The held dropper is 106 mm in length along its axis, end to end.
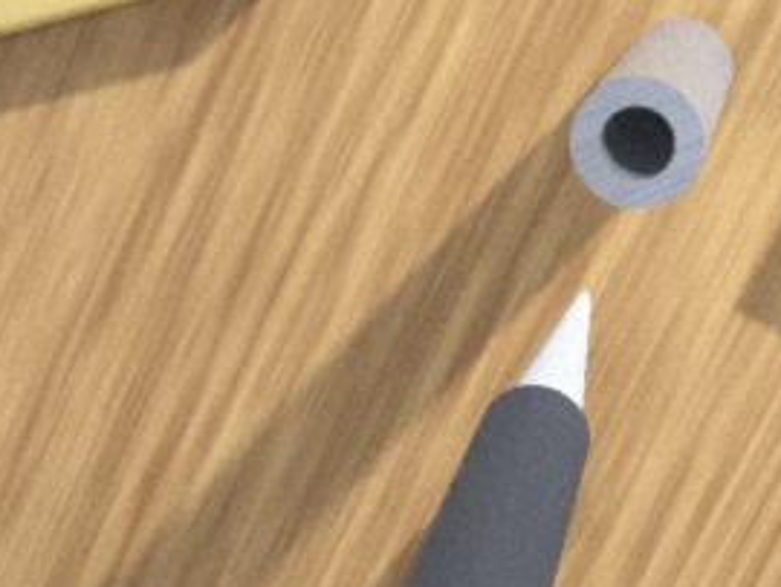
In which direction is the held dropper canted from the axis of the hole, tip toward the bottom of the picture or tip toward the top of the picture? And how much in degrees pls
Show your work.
Tip at (583, 299)
50 mm back along its center line: (521, 472)
If it were straight, that would be at (495, 473)
The difference has a component of 1.0 px toward the top of the picture
At about 12.56 px/mm, that's 1.0 / 12.56 = 0.1 mm
Its rear end leans asin(0.1 / 50) = 0° that way
So: 0°

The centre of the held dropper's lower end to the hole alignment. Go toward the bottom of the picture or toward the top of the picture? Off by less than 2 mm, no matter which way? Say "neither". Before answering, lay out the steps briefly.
Tip at (583, 299), hole at (637, 143)
Gap along the axis ≈ 23.3 mm
Pushed straight in, it lands at (610, 246)
Its miss has a component of 103.5 px toward the bottom of the picture
Scale that way ≈ 8.4 px/mm
Offset = 103.5 / 8.4 = 12.3 mm
So: Up

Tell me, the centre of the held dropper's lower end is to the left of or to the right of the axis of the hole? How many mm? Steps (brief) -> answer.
Tip at (583, 299), hole at (637, 143)
Gap along the axis ≈ 23.3 mm
Pushed straight in, it lands at (610, 246)
Its miss has a component of 29.5 px to the left
Scale that way ≈ 8.57 px/mm
Offset = 29.5 / 8.57 = 3.4 mm
So: Left, 3.4 mm

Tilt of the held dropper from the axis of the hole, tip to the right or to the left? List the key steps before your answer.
Tip at (583, 299)
50 mm back along its center line: (521, 472)
If it were straight, that would be at (495, 473)
The difference has a component of 26.1 px to the right
At about 13.19 px/mm, that's 26.1 / 13.19 = 2.0 mm
Its rear end leans asin(2.0 / 50) = 2° that way, so its tip points to the left
So: Left

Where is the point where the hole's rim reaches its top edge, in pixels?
(636, 105)

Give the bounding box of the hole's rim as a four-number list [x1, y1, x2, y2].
[599, 105, 675, 180]

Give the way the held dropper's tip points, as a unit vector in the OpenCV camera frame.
[-0.04, -0.17, 0.98]

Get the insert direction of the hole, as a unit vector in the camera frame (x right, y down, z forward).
[0.00, -0.17, 0.99]

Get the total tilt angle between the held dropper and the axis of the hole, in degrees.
2°
